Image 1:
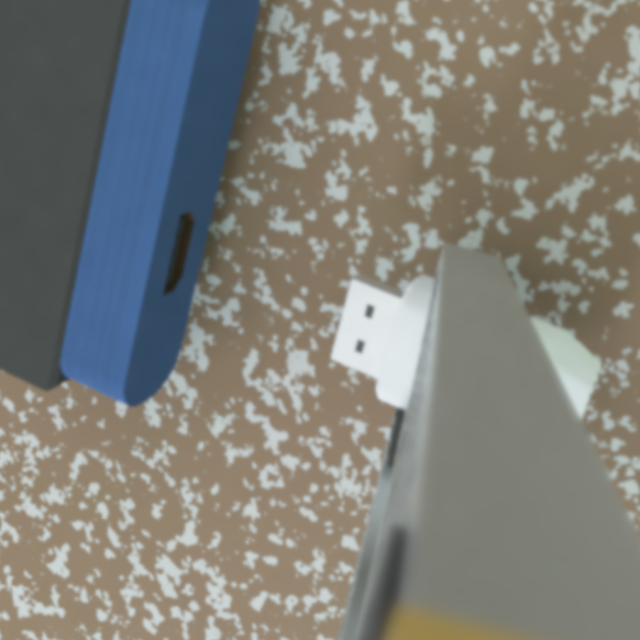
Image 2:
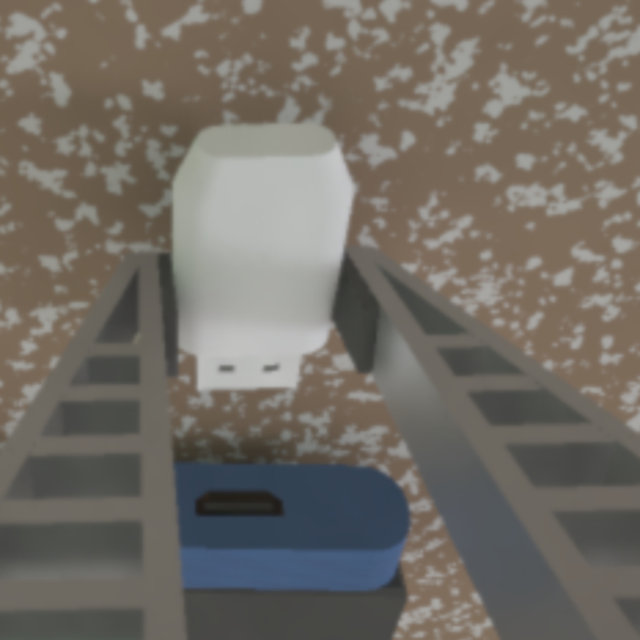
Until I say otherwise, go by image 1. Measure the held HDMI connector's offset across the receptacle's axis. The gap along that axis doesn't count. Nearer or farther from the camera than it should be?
farther
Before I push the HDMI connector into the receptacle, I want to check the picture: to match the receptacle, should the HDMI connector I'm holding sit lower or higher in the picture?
lower
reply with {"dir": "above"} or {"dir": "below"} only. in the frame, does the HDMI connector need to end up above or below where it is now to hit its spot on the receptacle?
{"dir": "below"}
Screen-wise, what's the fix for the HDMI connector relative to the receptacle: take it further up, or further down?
Take it further down on the screen.
